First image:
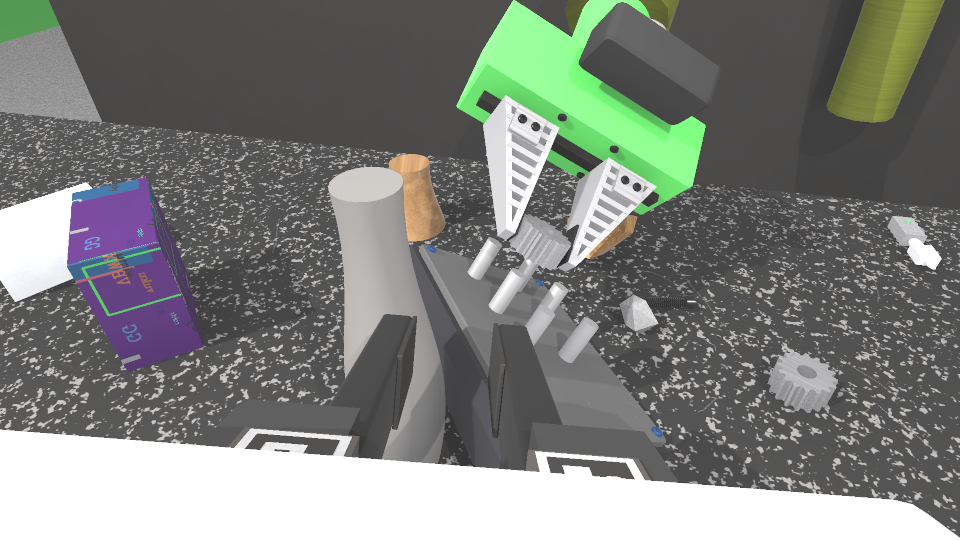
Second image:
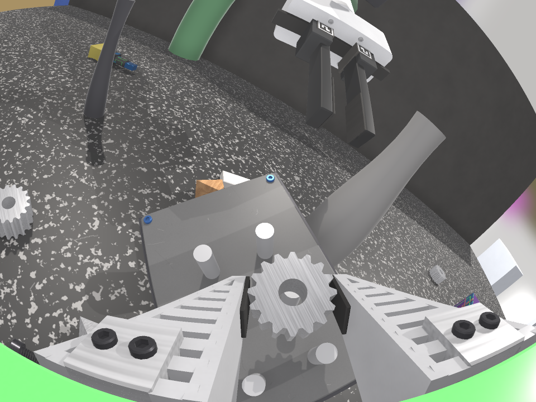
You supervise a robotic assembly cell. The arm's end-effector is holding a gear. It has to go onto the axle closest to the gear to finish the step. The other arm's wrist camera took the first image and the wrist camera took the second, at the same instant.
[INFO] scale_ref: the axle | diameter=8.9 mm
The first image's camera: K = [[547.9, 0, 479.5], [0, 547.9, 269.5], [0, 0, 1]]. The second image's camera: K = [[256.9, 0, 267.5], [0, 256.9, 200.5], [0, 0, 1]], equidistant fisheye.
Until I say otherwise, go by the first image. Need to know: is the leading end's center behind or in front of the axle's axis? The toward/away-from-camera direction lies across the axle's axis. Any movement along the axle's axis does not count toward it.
Behind
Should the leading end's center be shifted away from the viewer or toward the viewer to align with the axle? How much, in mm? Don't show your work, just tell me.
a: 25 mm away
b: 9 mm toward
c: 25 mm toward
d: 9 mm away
b
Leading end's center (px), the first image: (531, 253)
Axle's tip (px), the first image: (519, 273)
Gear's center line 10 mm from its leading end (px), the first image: (542, 237)
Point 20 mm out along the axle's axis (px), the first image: (539, 241)
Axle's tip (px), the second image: (293, 288)
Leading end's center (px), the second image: (289, 303)
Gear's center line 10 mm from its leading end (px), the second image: (291, 296)
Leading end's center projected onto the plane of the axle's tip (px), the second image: (287, 308)
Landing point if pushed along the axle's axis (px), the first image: (521, 268)
